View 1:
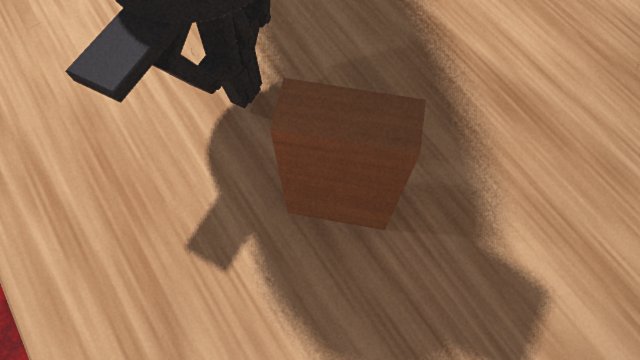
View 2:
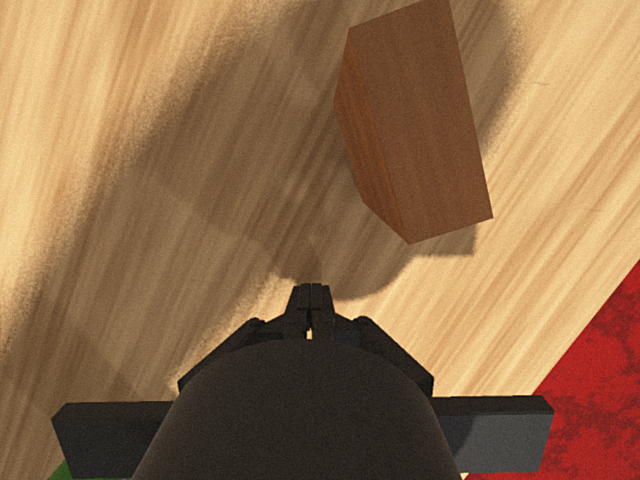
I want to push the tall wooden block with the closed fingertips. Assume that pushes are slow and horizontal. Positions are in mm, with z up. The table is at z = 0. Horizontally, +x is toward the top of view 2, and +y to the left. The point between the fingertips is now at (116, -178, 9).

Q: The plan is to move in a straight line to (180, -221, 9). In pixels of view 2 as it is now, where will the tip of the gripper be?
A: (405, 162)

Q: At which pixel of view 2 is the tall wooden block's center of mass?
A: (386, 141)

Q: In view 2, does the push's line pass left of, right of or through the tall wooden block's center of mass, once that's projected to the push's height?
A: Right of it

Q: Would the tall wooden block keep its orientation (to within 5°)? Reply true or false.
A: false

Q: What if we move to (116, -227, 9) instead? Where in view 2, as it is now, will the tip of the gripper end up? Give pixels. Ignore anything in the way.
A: (408, 294)

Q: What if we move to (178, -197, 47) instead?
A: (363, 169)

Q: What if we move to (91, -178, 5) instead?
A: (311, 334)
